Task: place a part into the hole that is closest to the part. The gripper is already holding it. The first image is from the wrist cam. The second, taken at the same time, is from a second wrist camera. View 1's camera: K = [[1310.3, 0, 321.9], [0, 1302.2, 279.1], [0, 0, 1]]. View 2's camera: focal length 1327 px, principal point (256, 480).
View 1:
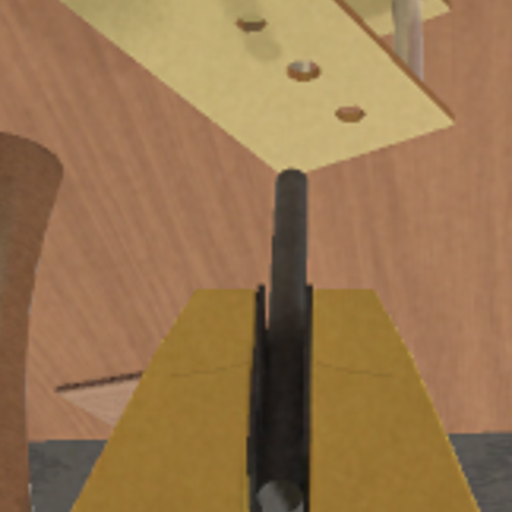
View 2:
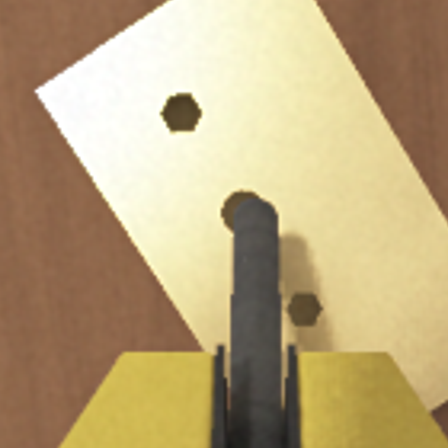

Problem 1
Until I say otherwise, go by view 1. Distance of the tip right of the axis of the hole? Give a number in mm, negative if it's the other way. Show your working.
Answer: Tip at (292, 182), hole at (303, 71)
Gap along the axis ≈ 20.4 mm
Pushed straight in, it lands at (295, 67)
Its miss has a component of 7.7 px left
Scale that way ≈ 6.54 px/mm
Offset = 7.7 / 6.54 = 1.2 mm
So: -1.2
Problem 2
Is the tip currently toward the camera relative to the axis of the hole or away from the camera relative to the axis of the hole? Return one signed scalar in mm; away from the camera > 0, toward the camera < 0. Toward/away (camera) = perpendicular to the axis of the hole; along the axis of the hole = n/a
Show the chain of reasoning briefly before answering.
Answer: Tip at (292, 182), hole at (303, 71)
Gap along the axis ≈ 20.4 mm
Pushed straight in, it lands at (295, 67)
Its miss has a component of 3.0 px toward the camera
Scale that way ≈ 3.85 px/mm
Offset = 3.0 / 3.85 = 0.8 mm
So: -0.8
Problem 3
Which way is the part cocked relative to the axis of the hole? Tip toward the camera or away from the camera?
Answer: Away
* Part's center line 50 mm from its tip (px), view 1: (283, 405)
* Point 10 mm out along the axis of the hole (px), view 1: (301, 125)
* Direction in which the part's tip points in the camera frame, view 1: [0.00, -0.58, 0.82]
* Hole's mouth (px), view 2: (243, 212)
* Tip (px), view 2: (255, 218)
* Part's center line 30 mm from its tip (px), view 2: (255, 381)
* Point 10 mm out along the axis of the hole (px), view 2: (244, 211)
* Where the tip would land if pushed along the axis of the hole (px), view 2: (253, 219)
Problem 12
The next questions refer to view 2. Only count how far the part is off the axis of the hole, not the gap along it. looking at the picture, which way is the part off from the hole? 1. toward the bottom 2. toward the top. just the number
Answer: 1
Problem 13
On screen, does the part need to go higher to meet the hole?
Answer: Yes
